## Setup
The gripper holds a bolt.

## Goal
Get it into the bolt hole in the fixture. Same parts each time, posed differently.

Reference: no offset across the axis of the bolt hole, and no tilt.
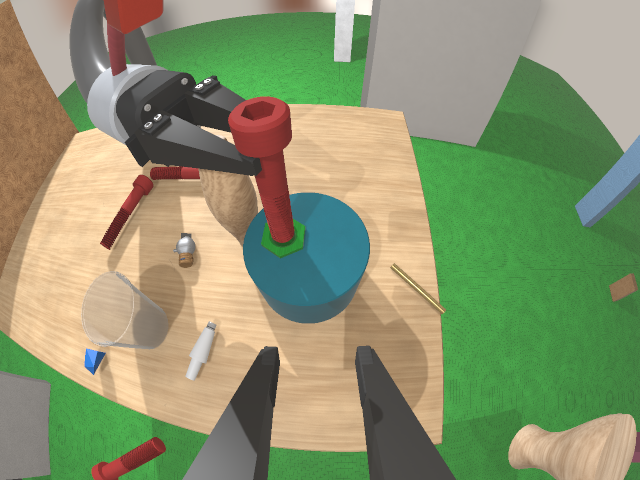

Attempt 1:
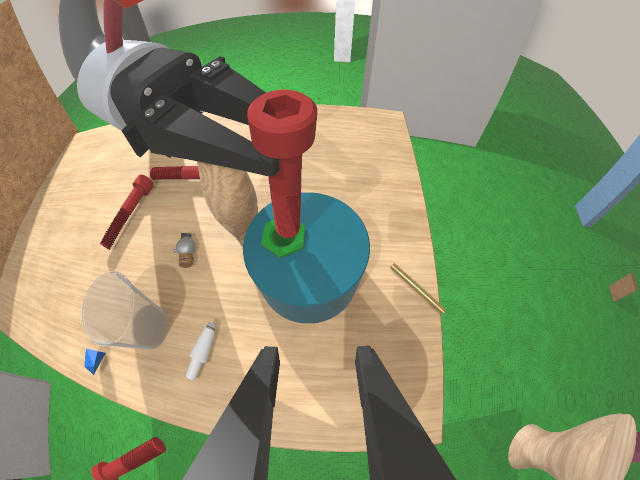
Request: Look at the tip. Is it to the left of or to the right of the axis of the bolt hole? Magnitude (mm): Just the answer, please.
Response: right, 4.9 mm
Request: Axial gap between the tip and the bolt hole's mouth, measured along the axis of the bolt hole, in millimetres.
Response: 11.5 mm

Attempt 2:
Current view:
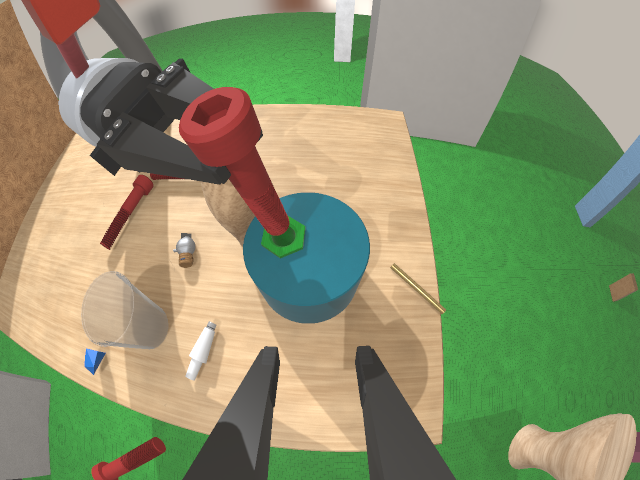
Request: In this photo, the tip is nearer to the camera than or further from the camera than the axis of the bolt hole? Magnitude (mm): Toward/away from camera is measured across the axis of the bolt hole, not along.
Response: nearer, 3.8 mm
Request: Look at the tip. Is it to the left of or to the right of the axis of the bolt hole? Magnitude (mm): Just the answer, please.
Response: left, 2.8 mm
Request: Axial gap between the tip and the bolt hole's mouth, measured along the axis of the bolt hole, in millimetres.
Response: 23.7 mm
